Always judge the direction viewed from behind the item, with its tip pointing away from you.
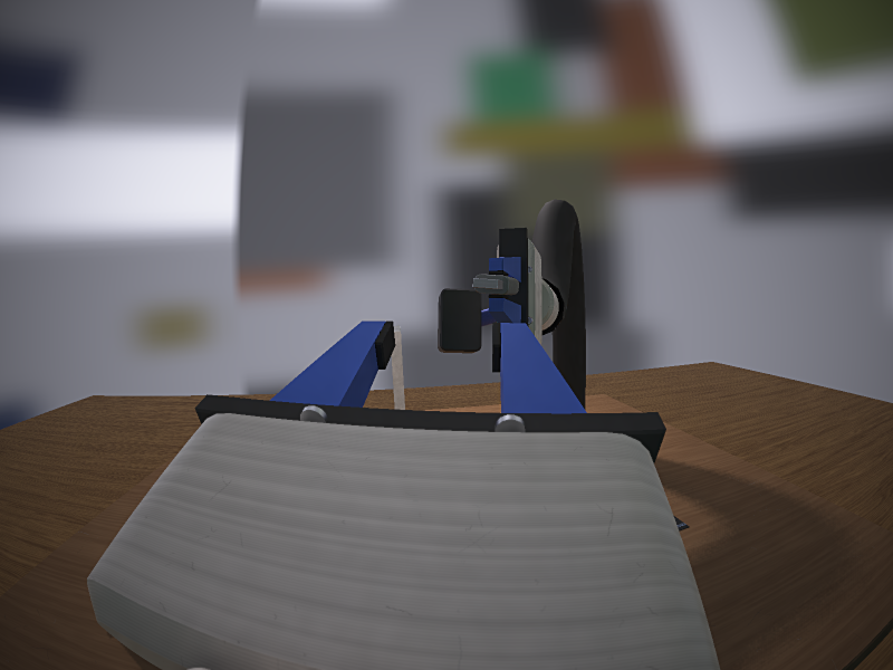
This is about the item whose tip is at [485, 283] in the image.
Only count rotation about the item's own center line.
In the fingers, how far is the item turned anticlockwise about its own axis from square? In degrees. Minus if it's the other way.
6
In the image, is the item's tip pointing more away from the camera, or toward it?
Toward
